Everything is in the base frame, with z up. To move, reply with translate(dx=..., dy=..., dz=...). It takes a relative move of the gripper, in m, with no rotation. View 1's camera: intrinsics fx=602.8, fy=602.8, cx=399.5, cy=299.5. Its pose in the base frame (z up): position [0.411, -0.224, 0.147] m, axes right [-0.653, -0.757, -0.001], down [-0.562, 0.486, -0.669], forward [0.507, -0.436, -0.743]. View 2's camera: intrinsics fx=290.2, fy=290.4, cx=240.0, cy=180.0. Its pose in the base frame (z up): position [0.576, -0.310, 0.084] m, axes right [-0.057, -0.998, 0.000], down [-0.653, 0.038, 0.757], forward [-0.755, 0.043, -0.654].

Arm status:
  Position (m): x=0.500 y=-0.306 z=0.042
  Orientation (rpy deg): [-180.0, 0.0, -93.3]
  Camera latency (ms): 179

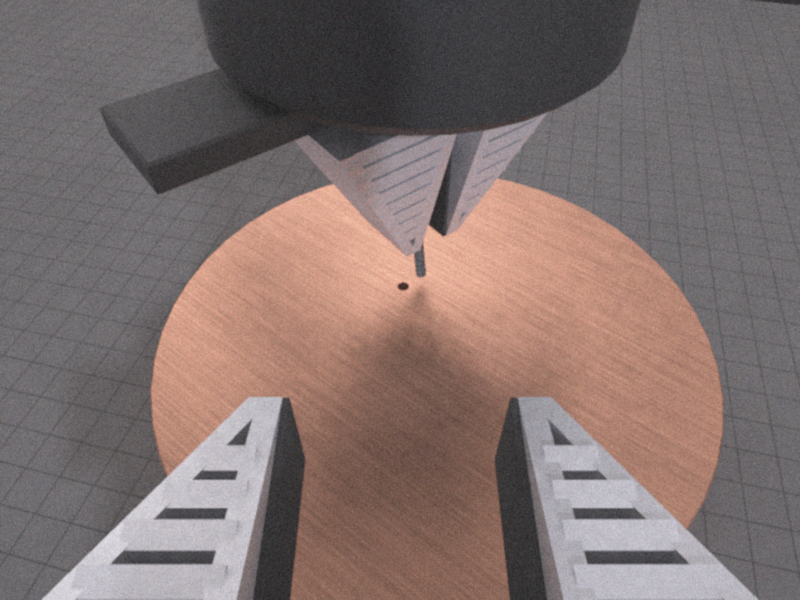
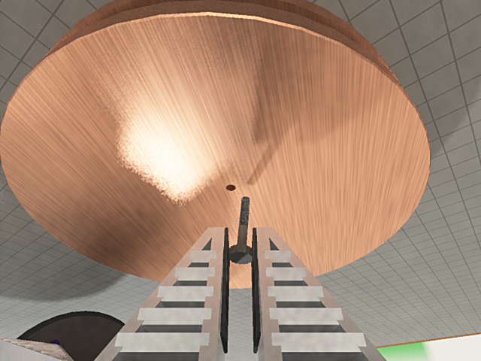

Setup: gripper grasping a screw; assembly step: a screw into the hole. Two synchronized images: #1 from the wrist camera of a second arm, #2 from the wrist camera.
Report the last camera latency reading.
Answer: 179 ms
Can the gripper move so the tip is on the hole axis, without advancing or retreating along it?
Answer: translate(dx=0.002, dy=0.005, dz=0.000)
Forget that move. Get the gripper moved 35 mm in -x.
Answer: translate(dx=-0.035, dy=0.000, dz=0.000)
